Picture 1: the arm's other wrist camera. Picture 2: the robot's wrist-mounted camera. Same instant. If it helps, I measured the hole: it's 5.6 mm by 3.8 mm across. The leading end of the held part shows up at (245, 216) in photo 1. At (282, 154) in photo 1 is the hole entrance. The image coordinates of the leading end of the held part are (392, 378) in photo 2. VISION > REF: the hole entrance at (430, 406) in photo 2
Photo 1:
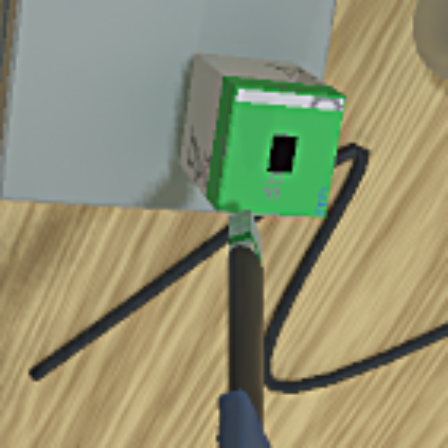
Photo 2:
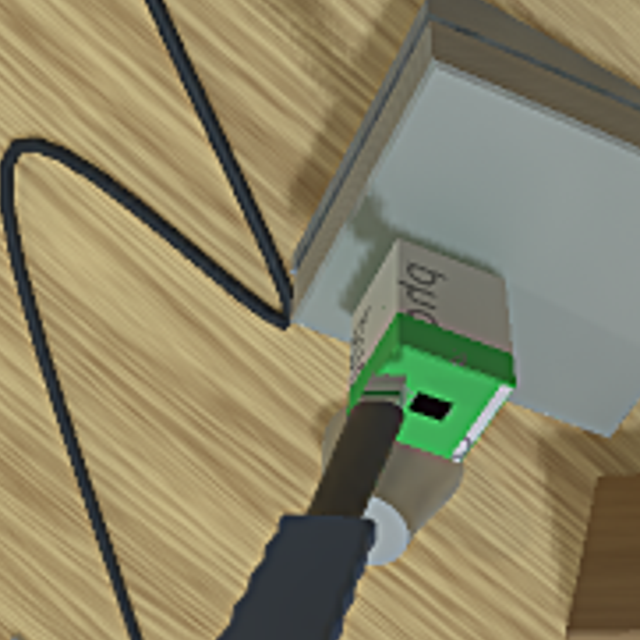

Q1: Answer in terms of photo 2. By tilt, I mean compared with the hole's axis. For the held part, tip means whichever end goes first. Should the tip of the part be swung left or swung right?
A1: It should be swung left.

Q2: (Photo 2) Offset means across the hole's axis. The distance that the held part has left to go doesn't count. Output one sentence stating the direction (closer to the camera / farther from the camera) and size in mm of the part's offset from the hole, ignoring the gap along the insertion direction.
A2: The part is 9 mm closer to the camera.

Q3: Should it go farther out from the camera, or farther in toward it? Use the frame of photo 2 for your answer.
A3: Farther out from the camera, 9 mm.

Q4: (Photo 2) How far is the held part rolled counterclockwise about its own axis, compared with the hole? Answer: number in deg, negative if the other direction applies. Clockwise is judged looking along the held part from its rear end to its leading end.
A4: 29

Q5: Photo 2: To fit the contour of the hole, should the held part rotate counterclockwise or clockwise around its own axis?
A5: Clockwise

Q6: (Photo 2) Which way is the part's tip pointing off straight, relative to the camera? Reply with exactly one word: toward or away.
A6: away

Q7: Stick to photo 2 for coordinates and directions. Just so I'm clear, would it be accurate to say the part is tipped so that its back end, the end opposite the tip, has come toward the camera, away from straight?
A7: Yes
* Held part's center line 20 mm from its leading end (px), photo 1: (245, 300)
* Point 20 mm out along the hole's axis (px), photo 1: (328, 196)
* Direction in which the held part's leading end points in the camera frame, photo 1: [-0.01, -0.55, 0.83]
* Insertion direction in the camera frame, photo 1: [-0.29, -0.33, 0.90]
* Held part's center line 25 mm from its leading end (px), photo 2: (359, 457)
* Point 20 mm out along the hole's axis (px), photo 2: (432, 509)
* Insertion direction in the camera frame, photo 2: [0.11, -0.54, 0.83]
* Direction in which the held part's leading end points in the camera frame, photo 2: [0.28, -0.24, 0.93]
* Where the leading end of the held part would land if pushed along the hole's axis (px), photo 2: (392, 361)
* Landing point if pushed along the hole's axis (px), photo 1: (239, 208)

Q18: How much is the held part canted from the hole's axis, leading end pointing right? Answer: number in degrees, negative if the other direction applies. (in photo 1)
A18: 15

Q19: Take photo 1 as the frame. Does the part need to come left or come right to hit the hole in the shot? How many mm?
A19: Right, 7 mm

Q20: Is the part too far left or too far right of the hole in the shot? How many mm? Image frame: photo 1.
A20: Left, 7 mm

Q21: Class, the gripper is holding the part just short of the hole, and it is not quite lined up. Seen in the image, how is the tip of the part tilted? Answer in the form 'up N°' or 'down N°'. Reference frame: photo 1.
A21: up 14°

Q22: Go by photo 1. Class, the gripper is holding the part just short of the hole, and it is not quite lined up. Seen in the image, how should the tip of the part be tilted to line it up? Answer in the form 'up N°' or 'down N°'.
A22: down 14°
